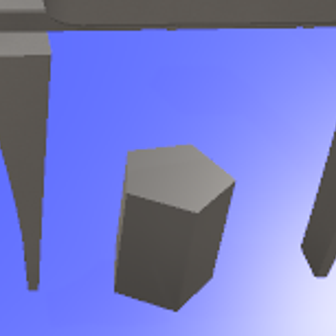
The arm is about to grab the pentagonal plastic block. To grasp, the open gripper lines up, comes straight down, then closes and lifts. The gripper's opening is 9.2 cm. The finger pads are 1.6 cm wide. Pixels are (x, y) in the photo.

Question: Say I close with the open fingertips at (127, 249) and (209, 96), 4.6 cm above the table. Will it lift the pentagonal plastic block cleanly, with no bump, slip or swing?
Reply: No.
